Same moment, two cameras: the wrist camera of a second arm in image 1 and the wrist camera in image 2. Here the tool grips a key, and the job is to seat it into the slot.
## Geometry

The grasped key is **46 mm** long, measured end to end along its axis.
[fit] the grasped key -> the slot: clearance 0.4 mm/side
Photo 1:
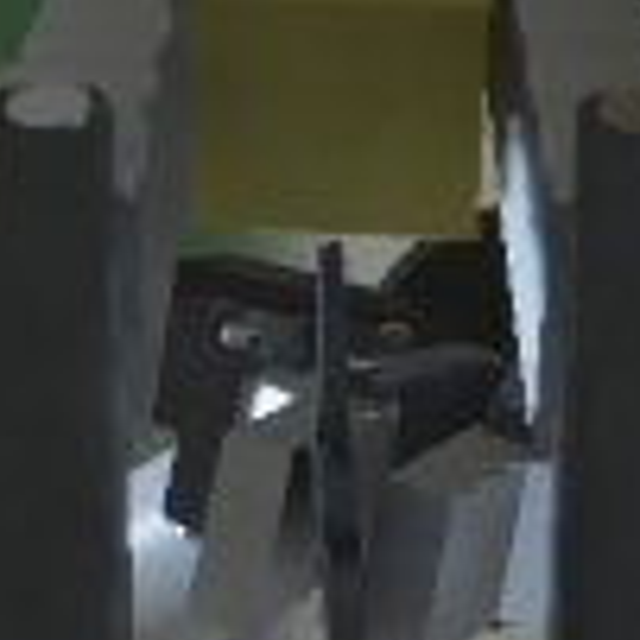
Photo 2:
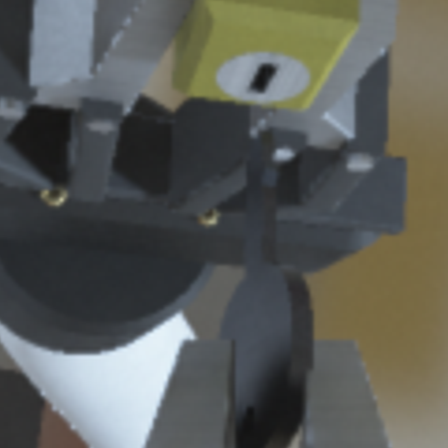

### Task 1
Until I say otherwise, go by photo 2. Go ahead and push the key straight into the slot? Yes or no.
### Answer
No. Turn the key 8.9° anticlockwise, as seen from its tail end. Then push it straight in.
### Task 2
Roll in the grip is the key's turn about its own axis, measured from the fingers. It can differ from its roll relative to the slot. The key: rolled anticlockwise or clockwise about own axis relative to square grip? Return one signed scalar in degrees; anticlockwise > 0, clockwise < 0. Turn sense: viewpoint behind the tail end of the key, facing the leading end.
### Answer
-23.9
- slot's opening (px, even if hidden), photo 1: [332, 168]
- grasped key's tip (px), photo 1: [331, 251]
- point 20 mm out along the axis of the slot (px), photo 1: [333, 349]
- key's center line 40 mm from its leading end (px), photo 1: [335, 566]
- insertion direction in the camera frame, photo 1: [-0.02, -0.82, -0.57]
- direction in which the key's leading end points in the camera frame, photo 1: [-0.02, -0.82, -0.57]
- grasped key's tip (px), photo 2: [263, 135]
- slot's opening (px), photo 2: [262, 78]
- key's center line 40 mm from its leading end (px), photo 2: [259, 418]
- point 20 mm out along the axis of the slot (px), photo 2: [261, 210]
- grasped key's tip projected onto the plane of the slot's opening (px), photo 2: [263, 78]
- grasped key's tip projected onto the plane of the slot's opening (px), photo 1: [330, 168]
